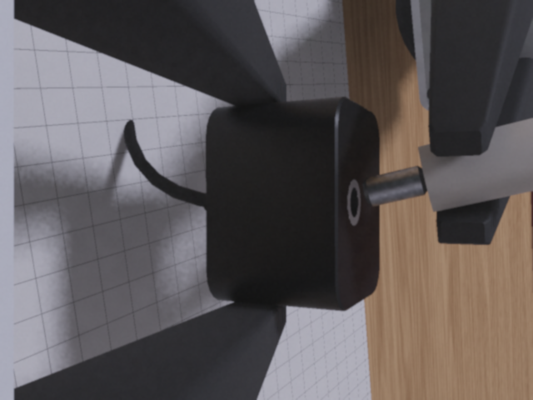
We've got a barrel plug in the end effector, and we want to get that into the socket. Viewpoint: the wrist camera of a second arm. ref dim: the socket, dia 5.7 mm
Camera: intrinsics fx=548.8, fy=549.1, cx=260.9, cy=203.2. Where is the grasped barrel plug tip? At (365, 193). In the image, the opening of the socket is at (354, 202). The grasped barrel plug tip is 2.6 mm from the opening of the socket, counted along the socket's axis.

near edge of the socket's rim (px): (349, 202)
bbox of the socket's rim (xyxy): [349, 187, 358, 217]
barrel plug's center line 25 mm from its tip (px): (508, 160)
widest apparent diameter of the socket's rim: 30 px
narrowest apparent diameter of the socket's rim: 8 px
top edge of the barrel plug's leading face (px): (363, 183)
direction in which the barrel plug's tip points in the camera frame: [-0.92, 0.22, 0.32]
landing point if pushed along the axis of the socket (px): (352, 193)
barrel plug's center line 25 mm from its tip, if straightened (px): (513, 192)
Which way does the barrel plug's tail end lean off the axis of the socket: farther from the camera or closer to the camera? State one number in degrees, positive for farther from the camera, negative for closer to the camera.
7
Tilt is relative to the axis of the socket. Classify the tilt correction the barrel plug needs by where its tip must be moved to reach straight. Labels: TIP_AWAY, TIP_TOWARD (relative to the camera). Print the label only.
TIP_AWAY
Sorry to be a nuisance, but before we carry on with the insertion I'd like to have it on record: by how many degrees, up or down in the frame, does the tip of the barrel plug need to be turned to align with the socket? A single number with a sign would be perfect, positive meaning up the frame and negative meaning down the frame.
+13°
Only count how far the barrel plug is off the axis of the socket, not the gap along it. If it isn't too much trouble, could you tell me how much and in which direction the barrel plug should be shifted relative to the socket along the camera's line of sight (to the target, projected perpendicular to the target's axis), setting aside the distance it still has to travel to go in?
1.4 mm away from the camera
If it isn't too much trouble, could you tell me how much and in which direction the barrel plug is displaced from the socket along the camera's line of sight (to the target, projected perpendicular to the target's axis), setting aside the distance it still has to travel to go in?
1.4 mm toward the camera
